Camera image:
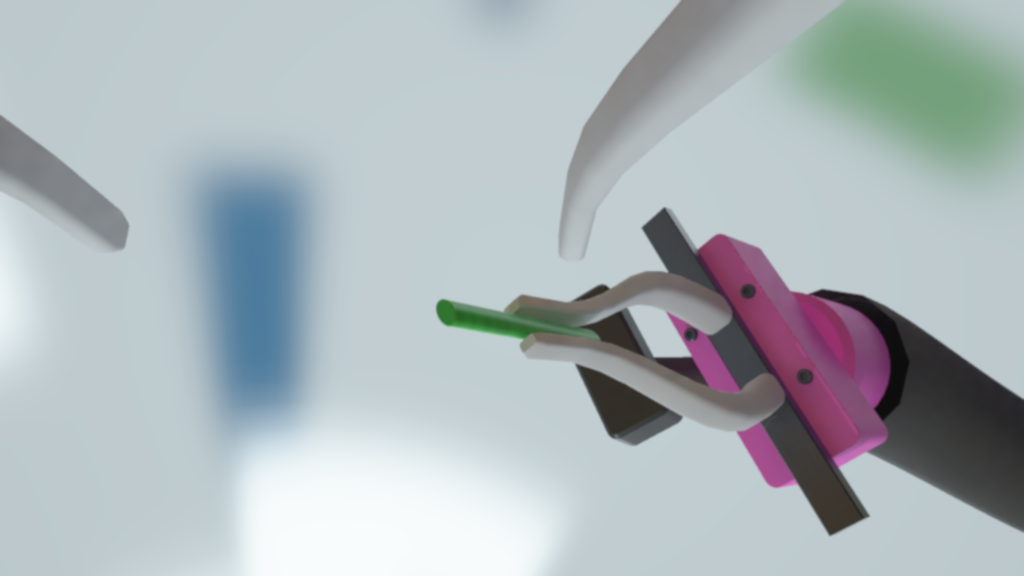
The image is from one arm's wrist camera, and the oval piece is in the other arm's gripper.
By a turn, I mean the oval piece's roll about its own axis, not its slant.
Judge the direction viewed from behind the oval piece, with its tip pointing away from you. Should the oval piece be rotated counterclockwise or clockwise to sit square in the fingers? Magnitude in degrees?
17° counterclockwise
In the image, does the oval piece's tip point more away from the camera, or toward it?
toward
